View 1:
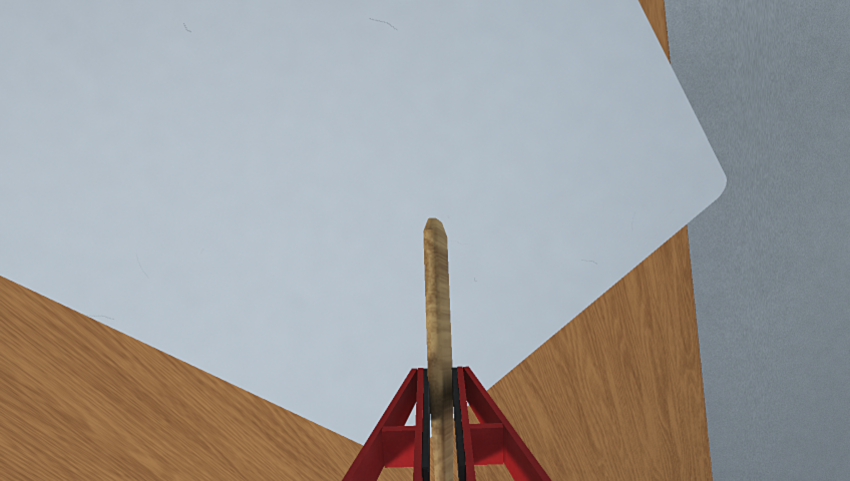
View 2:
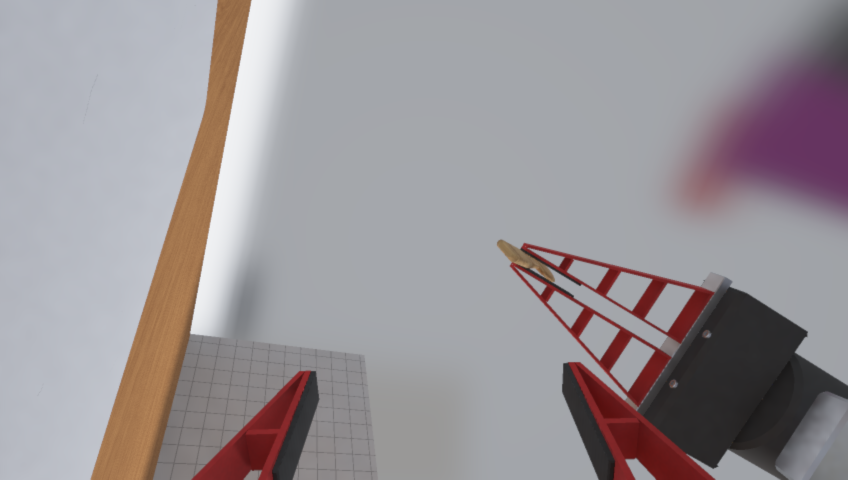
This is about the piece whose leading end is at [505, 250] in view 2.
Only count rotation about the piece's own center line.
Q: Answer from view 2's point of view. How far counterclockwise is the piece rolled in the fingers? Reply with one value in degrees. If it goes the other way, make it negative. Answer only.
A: -16

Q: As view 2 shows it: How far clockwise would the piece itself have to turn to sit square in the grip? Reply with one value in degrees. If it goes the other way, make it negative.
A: -16
